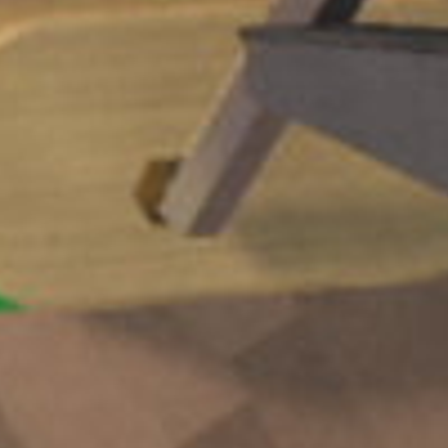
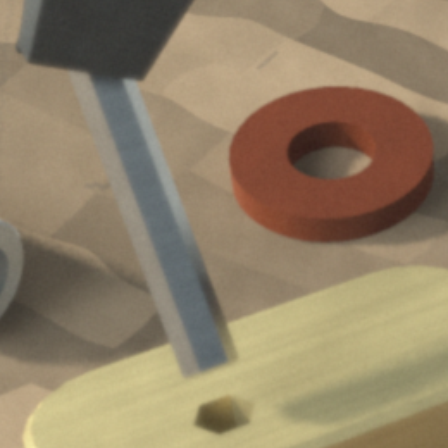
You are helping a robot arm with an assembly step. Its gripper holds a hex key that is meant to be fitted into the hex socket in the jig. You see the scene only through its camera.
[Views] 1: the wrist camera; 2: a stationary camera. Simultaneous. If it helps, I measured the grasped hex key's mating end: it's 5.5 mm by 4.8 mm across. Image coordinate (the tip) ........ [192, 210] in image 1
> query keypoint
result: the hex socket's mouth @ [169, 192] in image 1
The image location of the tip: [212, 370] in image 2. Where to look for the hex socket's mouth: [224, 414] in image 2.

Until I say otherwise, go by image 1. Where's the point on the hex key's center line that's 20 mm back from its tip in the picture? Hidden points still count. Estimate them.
[268, 82]
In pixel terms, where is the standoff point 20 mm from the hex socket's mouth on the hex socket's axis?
[274, 228]
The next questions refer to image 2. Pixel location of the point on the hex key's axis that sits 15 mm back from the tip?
[155, 219]
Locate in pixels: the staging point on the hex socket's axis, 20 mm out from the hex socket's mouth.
[188, 240]
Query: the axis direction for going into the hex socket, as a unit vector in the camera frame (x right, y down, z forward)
[0.05, 0.82, 0.57]
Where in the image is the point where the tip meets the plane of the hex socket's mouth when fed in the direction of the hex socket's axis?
[222, 419]
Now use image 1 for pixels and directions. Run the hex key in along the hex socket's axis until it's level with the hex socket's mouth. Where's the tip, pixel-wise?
[164, 200]
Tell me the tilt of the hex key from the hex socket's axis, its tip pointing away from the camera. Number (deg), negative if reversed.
16
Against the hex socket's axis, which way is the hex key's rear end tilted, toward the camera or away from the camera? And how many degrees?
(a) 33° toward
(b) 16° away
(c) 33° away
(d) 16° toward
d
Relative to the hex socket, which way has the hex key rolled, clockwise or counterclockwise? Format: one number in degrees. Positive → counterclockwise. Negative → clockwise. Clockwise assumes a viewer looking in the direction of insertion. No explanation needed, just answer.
-3
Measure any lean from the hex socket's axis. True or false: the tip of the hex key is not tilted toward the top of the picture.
True
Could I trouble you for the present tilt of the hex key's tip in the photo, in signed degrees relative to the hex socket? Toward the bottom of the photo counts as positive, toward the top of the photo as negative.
+30°
